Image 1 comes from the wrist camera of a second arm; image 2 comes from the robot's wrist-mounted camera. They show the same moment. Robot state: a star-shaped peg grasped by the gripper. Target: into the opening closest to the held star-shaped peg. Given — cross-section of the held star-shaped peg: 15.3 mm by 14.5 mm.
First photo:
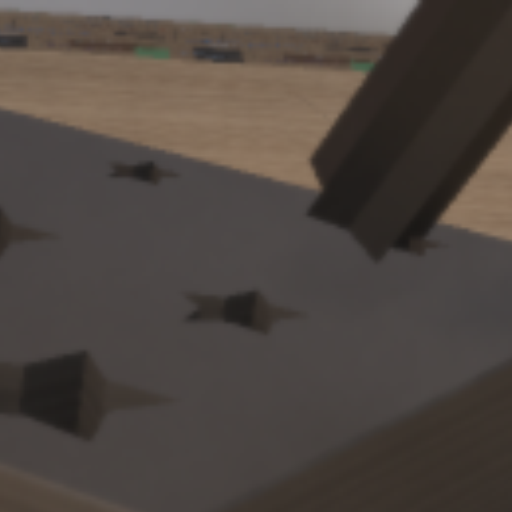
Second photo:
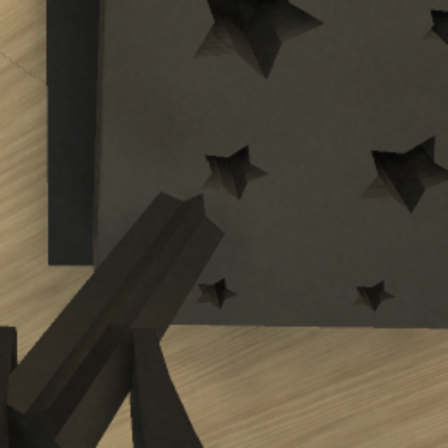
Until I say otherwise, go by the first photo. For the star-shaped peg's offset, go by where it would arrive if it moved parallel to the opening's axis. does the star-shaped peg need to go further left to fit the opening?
yes

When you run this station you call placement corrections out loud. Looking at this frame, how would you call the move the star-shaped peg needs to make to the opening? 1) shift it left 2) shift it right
1

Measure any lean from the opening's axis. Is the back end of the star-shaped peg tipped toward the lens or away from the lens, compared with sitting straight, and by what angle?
Toward the lens, 20°

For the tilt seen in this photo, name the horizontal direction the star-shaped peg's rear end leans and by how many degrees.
Right, 23°

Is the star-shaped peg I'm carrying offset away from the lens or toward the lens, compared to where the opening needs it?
It's offset toward the lens.

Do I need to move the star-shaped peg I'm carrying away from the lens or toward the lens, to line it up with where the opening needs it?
I need to move it away from the lens.

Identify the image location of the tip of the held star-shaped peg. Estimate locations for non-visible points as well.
[359, 210]

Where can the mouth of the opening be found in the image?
[239, 310]

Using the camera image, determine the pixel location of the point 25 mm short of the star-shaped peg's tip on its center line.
[494, 25]

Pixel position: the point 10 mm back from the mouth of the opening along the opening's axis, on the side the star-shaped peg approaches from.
[253, 222]

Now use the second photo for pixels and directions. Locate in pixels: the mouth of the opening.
[232, 173]

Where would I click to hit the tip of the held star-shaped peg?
[187, 220]

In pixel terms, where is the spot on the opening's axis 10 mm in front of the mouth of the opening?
[241, 202]

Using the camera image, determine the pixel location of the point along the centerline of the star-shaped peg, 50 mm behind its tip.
[64, 394]

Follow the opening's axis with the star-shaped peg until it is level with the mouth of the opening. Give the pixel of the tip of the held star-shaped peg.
[179, 178]

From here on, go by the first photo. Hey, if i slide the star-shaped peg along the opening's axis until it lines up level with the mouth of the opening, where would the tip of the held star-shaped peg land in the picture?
[337, 333]
